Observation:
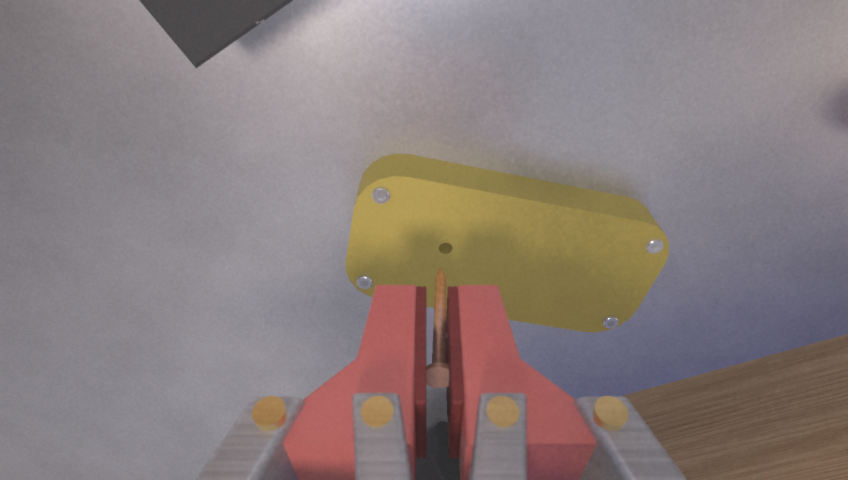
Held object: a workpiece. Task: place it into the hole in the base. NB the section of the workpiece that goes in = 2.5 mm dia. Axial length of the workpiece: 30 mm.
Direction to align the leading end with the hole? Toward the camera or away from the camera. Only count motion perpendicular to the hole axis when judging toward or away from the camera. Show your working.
Leading end at (441, 268), hole at (445, 248)
Gap along the axis ≈ 10.8 mm
Pushed straight in, it lands at (440, 240)
Its miss has a component of 8.5 px toward the camera
Scale that way ≈ 3.4 px/mm
Offset = 8.5 / 3.4 = 2.5 mm
So: away

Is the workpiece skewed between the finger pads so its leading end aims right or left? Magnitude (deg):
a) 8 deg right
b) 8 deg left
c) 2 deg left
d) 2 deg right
d
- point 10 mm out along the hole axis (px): (447, 274)
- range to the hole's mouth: 12.2 cm
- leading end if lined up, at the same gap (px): (447, 276)
